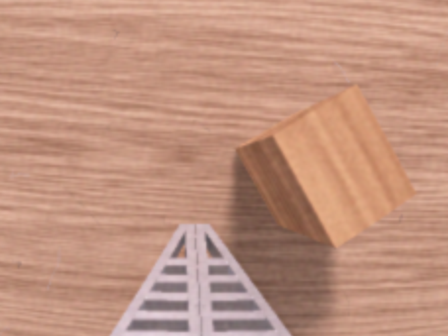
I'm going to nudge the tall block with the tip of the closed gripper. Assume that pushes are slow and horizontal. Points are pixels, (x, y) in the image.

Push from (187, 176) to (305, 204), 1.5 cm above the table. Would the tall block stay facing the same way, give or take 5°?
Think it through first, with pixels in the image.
In the image, it goes mostly right.
The center of mass is at (310, 167). Projected to the push's height, it's at (297, 168).
The push's line passes below the center of mass.
Pushing right, below the center of mass, turns it counterclockwise.
Answer: No.
